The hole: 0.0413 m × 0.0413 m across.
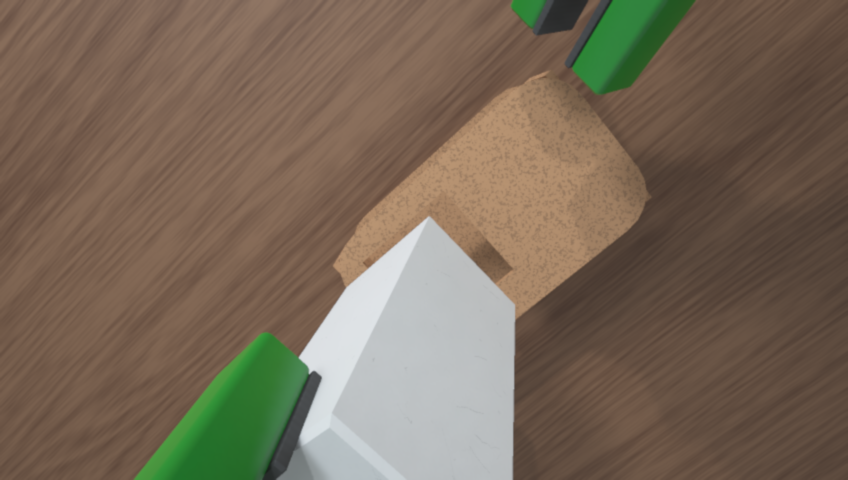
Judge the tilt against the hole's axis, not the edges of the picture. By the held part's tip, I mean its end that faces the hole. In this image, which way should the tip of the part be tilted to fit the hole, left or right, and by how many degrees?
Left, 12 degrees

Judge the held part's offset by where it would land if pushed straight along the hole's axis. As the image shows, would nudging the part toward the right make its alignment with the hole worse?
No

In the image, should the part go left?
No

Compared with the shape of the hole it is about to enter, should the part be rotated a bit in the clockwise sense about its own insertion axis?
Yes

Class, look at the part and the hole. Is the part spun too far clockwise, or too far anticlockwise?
anticlockwise

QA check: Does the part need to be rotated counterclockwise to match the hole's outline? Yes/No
No

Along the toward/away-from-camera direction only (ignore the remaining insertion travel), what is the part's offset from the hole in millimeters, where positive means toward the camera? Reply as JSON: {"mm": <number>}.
{"mm": -3}

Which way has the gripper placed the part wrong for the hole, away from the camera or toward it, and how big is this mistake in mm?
Away from the camera, 3 mm.

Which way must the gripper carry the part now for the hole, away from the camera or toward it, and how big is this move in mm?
Toward the camera, 3 mm.

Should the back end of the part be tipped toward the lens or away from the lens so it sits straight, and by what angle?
Toward the lens, 8°

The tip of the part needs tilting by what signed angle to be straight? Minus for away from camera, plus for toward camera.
-8°

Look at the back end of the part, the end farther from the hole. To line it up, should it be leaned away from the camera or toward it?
Toward it
